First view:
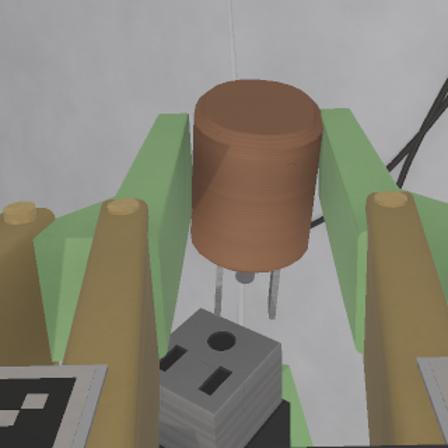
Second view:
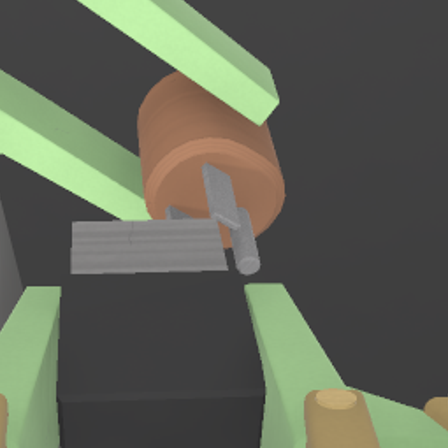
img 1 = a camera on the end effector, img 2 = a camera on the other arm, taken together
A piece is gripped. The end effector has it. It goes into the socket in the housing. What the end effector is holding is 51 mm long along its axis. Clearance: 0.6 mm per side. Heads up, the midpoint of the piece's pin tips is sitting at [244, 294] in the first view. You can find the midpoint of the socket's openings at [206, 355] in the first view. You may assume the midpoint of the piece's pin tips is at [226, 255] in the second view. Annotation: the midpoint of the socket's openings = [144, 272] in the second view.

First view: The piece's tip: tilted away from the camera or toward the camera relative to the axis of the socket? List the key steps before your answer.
Tip at [244, 294]
50 mm back along its center line: [259, 109]
If it were straight, that would be at [238, 103]
The difference has a component of 6.3 px toward the camera
At about 1.8 px/mm, that's 6.3 / 1.8 = 3.5 mm
Its tail end leans asin(3.5 / 50) = 4° that way, so its tip points away from the camera
Answer: Away
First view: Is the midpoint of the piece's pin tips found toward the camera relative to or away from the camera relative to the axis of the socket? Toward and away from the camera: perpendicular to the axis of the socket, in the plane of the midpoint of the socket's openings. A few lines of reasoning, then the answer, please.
The first view: tip at [244, 294], socket at [206, 355]
The second view: tip at [226, 255], socket at [144, 272]
Let g be the gap along the axis, d the offset away from the first view's camera, and s the offset to the right in the first view
s ≈ 9.6 mm
In the first view it looks 13.3 mm out along the axis: 0.74 g + 0.67 d - 0.03 s = 13.3
In the second view it looks 1.9 mm out along the axis: 0.57 g - 0.55 d + 0.61 s = 1.9
Solving: g = 6.1 mm, d = 13.5 mm
Answer: Away
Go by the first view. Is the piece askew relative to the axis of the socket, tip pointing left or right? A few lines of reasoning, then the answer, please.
Tip at [244, 294]
50 mm back along its center line: [259, 109]
If it were straight, that would be at [238, 103]
The difference has a component of 19.5 px right
At about 4.74 px/mm, that's 19.5 / 4.74 = 4.1 mm
Its tail end leans asin(4.1 / 50) = 5° that way, so its tip points left
Answer: Left
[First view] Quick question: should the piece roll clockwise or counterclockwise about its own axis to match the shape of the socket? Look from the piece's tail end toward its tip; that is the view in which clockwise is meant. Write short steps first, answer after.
Across its tip, its midline runs from [215, 293] to [273, 296]
Matched to the socket, that would run from [221, 282] to [269, 307]
So it's rolled about 34° counterclockwise
Answer: Clockwise
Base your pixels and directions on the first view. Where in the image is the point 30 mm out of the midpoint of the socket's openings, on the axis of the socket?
[199, 244]
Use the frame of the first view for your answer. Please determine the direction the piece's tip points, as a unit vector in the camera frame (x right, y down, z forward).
[-0.05, 0.87, 0.48]
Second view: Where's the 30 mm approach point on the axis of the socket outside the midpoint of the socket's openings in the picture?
[137, 194]
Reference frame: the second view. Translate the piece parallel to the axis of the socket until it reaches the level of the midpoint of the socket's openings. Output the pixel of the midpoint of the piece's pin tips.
[230, 273]
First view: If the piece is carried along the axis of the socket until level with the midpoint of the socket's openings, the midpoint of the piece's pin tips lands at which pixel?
[245, 315]
